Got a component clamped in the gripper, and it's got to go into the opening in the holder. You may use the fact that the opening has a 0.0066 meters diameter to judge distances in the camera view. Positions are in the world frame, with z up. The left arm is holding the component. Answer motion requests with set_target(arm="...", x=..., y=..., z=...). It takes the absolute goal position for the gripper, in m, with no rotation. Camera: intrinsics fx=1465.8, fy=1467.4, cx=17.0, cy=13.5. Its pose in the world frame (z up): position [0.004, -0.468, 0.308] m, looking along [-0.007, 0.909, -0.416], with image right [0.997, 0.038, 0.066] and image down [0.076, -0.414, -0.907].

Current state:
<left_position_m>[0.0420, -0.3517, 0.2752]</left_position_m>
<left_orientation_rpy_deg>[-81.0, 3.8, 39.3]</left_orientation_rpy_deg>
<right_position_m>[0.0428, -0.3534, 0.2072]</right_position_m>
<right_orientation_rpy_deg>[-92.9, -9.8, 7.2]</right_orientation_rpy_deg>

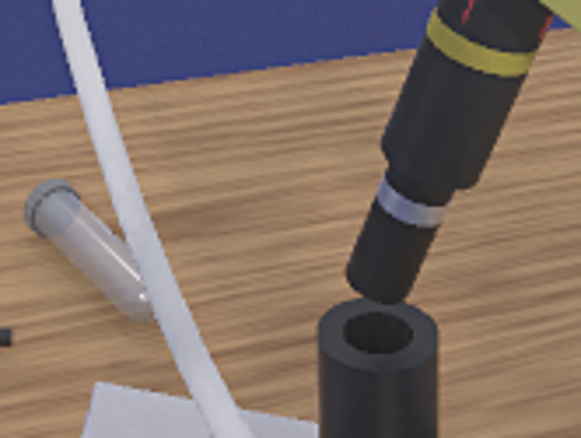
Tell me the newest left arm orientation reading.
[-81.0, 3.8, 39.3]

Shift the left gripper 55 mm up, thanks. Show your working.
Now at [0.0420, -0.3517, 0.2752]
Move by [0.0000, 0.0000, 0.0550]
x: 0.0420 + 0.0000 = 0.0420
y: -0.3517 + 0.0000 = -0.3517
z: 0.2752 + 0.0550 = 0.3302
Final answer: set_target(arm="left", x=0.0420, y=-0.3517, z=0.3302)
